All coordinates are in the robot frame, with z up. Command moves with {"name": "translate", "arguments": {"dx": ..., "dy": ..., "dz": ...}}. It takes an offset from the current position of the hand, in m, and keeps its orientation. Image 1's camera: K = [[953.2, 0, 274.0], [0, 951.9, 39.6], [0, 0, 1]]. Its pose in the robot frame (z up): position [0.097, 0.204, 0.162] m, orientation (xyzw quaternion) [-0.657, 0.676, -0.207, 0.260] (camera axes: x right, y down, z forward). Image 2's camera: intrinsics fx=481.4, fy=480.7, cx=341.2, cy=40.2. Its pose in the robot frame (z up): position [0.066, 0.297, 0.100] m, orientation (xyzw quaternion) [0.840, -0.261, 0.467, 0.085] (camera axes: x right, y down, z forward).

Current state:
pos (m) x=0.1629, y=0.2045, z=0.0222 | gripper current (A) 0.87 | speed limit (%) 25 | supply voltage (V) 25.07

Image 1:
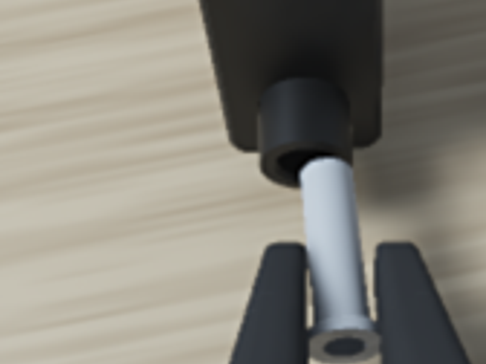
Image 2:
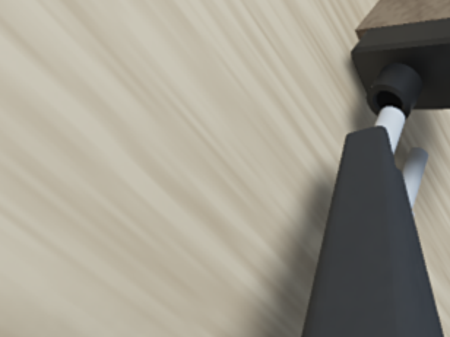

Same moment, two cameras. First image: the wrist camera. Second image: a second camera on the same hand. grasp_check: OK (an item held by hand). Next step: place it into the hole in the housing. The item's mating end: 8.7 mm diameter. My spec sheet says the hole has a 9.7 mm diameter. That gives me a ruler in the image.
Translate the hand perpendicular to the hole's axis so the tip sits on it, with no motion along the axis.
{"name": "translate", "arguments": {"dx": 0.0000, "dy": 0.0035, "dz": -0.0013}}

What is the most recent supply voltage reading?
25.07 V
